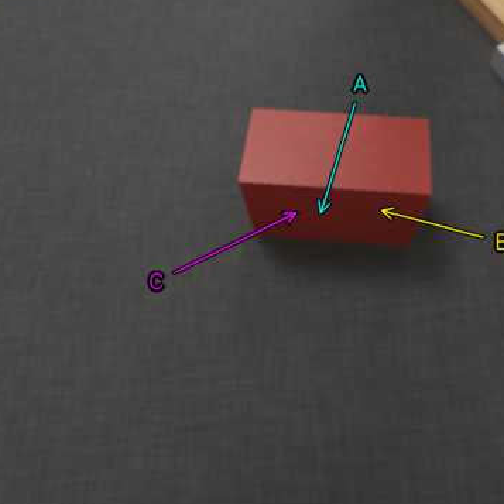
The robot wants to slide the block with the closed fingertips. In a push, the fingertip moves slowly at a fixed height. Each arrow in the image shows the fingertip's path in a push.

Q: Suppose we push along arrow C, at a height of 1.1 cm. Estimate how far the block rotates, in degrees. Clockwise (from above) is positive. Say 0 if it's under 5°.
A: 15
